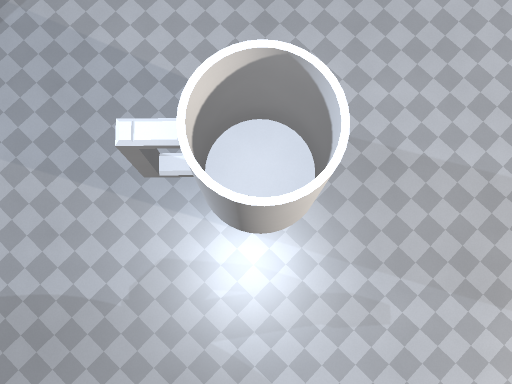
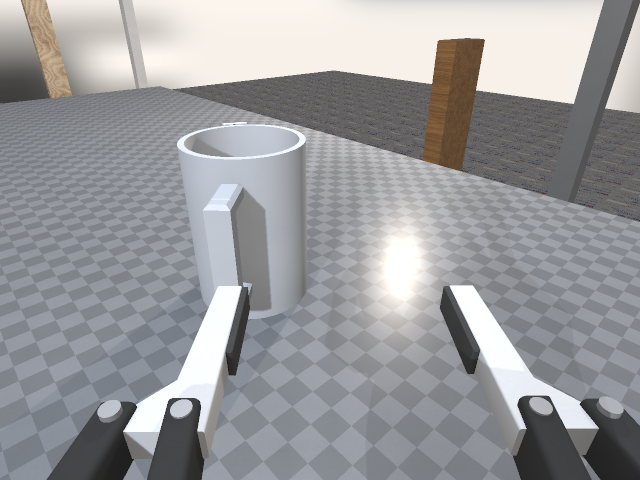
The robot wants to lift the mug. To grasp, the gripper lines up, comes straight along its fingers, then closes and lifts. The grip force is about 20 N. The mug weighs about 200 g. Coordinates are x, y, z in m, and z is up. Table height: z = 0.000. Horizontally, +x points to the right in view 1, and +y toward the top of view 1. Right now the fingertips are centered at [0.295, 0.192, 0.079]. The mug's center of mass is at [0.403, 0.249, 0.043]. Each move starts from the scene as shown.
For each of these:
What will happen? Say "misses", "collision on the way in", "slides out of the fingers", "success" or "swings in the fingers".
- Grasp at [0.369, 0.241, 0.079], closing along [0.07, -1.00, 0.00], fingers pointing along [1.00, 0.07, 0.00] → success
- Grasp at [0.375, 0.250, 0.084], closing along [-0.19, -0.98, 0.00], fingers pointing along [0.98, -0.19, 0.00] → success
